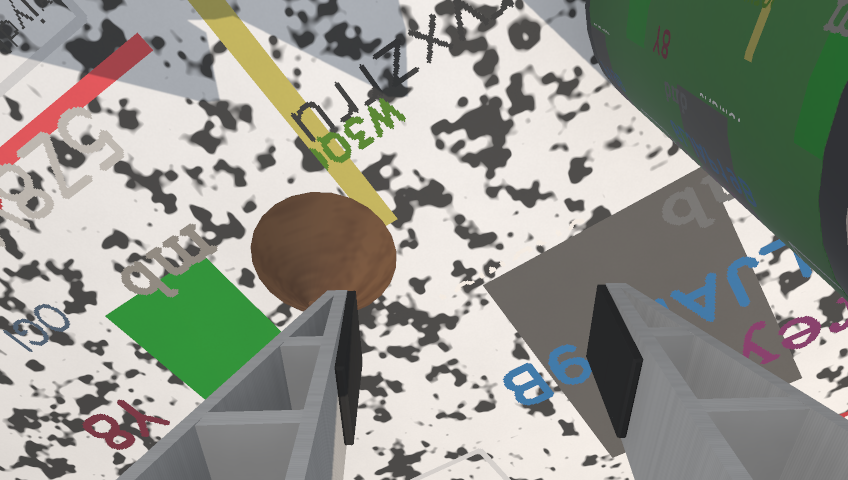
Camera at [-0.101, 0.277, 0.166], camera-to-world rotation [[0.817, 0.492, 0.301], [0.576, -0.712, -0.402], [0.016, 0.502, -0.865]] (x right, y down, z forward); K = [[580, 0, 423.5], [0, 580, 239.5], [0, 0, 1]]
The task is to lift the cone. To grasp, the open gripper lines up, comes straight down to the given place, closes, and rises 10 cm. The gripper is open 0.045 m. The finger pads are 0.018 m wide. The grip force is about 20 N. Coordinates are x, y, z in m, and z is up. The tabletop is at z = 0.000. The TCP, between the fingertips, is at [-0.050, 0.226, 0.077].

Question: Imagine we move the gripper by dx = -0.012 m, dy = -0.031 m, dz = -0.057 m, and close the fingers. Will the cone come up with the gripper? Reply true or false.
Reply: false
